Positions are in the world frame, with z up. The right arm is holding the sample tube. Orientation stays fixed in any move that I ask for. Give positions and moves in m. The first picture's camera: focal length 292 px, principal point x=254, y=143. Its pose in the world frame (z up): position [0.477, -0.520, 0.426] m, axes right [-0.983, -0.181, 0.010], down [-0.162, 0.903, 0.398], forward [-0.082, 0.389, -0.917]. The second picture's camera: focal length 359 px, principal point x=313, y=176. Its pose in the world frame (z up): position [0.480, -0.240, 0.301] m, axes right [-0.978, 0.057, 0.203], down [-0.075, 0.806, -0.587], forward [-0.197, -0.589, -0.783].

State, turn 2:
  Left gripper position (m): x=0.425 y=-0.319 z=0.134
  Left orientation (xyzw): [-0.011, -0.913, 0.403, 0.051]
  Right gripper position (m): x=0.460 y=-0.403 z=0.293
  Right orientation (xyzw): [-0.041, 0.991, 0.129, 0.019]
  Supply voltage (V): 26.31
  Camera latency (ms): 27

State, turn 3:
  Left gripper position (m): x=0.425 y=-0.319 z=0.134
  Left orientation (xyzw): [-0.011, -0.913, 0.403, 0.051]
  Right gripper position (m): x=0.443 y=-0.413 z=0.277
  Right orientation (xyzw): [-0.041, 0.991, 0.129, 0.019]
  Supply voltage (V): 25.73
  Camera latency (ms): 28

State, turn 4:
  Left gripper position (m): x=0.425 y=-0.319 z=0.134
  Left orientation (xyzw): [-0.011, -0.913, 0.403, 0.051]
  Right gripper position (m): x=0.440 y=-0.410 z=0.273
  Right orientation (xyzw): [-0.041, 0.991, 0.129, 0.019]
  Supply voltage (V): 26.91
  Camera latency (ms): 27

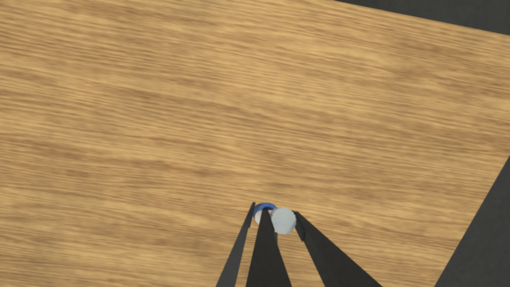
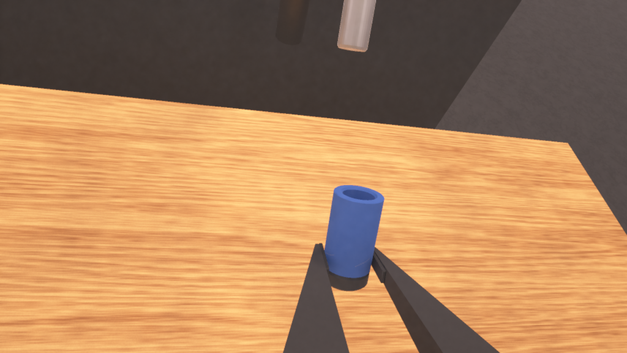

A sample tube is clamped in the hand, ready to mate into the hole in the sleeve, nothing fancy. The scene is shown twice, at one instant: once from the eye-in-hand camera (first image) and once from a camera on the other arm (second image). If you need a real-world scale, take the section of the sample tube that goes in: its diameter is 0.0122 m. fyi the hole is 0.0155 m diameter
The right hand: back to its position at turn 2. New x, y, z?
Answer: x=0.460 y=-0.403 z=0.293
